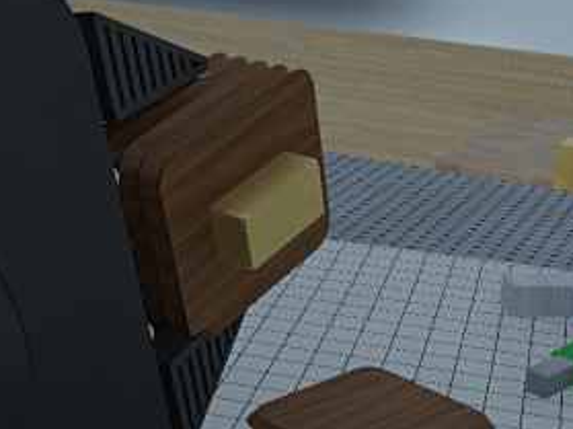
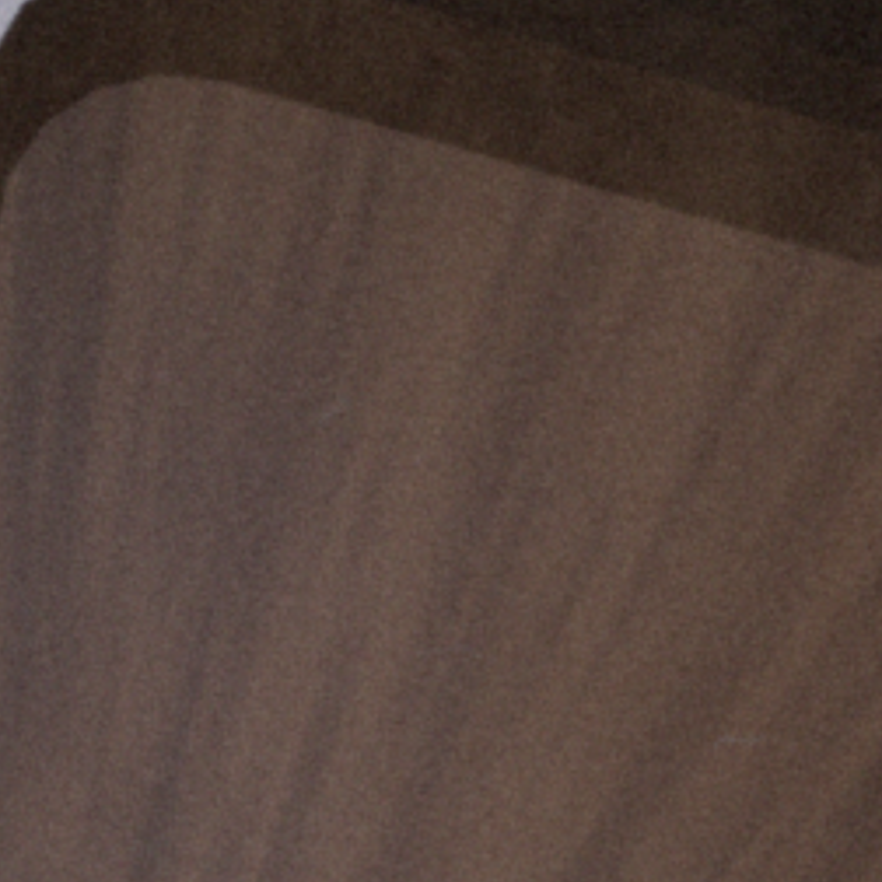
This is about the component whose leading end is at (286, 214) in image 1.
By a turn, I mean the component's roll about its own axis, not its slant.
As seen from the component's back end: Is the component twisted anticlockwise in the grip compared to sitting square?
no

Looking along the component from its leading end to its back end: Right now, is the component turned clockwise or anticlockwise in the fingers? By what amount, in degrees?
10.2° anticlockwise

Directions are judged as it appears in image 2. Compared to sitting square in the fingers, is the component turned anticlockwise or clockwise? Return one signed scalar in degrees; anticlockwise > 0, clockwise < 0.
-10.2
